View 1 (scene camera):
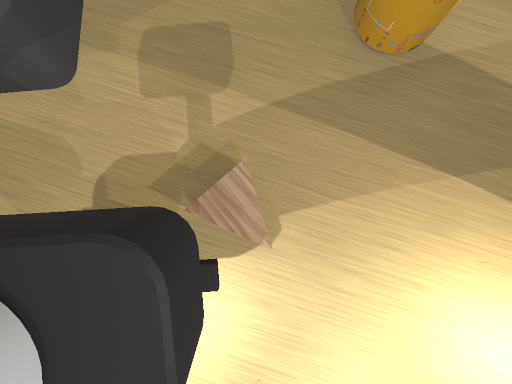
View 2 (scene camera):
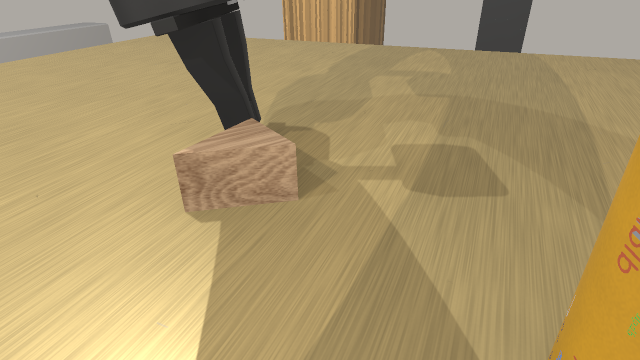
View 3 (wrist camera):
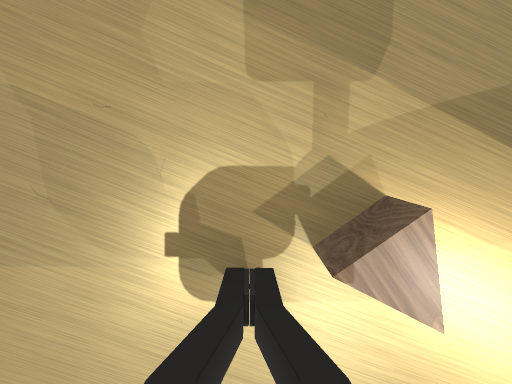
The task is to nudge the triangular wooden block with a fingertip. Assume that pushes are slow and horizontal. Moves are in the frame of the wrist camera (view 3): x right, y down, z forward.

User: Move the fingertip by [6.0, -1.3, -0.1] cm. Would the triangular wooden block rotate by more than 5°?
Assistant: Yes.

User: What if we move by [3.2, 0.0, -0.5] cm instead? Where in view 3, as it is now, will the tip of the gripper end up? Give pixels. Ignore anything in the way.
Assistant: [322, 287]

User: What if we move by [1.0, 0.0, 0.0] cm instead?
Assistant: [272, 283]

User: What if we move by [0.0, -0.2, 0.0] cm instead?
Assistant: [249, 279]
